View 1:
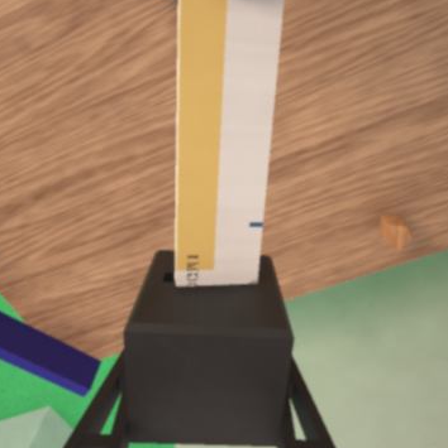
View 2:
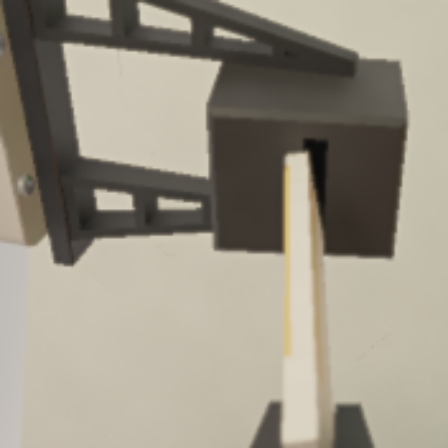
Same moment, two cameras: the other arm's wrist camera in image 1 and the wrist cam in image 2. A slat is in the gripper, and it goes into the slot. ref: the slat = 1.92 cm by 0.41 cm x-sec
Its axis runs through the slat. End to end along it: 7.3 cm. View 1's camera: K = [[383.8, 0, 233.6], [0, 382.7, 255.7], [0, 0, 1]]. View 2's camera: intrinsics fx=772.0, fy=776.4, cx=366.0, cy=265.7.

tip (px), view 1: [216, 281]
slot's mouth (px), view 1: [205, 279]
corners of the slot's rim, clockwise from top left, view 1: [165, 272], [245, 276], [246, 285], [162, 281]
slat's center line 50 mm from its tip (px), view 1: [228, 45]
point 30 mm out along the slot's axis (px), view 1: [210, 152]
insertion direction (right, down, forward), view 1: [-0.07, 0.91, 0.40]
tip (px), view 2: [304, 195]
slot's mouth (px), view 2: [314, 184]
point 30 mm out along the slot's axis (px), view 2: [307, 272]
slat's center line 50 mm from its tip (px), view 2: [309, 366]
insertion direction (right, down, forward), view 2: [-0.02, -0.58, 0.81]
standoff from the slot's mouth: 0.3 mm
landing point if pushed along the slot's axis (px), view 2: [304, 195]
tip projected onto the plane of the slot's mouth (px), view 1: [216, 283]
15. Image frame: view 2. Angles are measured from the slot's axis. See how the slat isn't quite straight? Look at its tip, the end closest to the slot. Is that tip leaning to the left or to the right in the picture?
Left
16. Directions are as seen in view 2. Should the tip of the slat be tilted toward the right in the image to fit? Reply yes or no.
yes
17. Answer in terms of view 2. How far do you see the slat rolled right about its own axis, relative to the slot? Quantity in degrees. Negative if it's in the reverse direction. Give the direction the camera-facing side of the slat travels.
-11.2
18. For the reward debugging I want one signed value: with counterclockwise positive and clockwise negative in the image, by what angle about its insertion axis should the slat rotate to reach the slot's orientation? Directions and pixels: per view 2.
-11.2°
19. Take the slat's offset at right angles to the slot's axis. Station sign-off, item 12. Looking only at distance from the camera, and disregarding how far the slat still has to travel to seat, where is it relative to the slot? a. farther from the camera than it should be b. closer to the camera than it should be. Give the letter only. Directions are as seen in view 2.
a
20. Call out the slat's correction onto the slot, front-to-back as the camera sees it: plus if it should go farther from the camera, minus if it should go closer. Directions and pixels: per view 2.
-2.7 mm
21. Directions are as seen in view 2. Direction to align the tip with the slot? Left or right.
right
